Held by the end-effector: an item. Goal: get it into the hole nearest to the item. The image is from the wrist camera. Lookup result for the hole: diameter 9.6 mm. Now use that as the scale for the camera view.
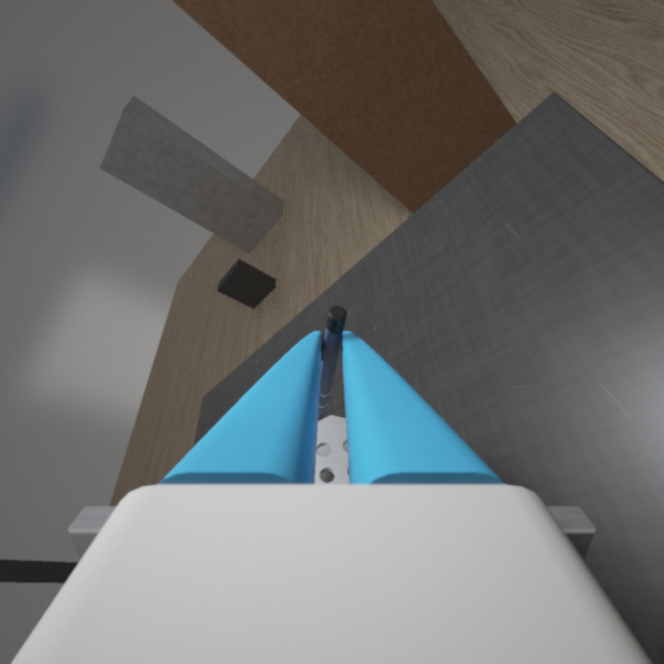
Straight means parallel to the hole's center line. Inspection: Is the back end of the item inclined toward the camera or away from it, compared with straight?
The back end is inclined 8° toward the camera.
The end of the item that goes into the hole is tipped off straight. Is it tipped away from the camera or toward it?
away
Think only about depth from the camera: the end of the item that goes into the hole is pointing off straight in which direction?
Away from the camera
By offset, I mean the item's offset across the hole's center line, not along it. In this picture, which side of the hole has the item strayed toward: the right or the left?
It has strayed toward the left.
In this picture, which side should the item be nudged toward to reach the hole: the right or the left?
It should be nudged toward the right.
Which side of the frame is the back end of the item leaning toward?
Right
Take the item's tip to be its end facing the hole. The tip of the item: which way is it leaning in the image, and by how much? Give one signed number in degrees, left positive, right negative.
5°
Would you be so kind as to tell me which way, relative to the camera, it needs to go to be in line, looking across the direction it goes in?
Toward the camera
